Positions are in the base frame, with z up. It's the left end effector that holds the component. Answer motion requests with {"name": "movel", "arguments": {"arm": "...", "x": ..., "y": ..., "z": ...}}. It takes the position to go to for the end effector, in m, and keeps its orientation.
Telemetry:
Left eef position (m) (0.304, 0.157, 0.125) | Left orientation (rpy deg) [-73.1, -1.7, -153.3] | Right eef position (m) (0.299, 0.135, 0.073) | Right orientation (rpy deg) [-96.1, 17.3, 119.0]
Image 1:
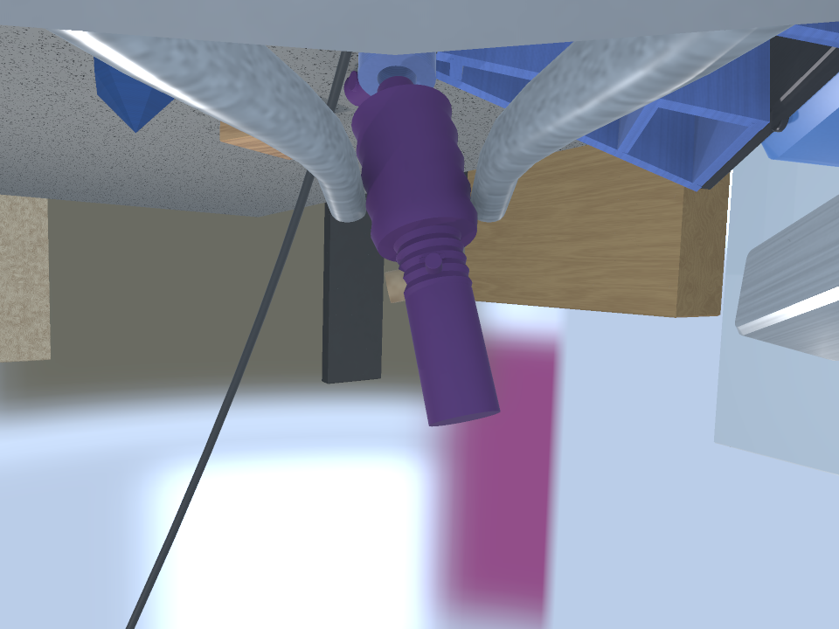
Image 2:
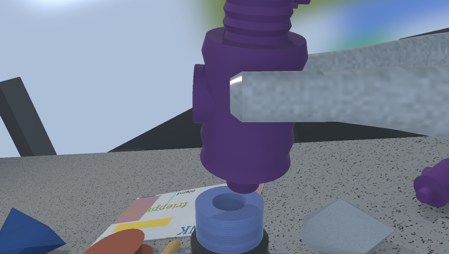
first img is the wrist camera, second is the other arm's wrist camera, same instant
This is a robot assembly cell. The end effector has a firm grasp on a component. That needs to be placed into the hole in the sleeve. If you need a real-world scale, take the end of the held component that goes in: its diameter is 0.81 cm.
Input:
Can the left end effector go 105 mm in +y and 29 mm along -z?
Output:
{"name": "movel", "arguments": {"arm": "left", "x": 0.304, "y": 0.262, "z": 0.096}}
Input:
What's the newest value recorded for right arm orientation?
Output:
[-96.1, 17.3, 119.0]
